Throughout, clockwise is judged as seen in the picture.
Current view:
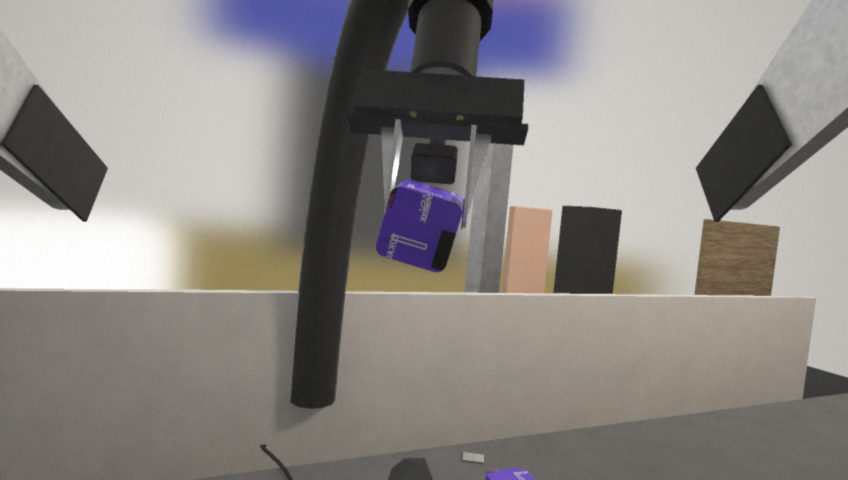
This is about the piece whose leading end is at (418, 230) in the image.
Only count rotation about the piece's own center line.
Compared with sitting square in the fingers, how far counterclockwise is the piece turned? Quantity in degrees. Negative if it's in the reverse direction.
-12

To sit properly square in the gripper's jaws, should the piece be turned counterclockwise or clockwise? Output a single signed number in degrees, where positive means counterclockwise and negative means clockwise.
+12

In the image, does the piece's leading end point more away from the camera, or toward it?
Toward
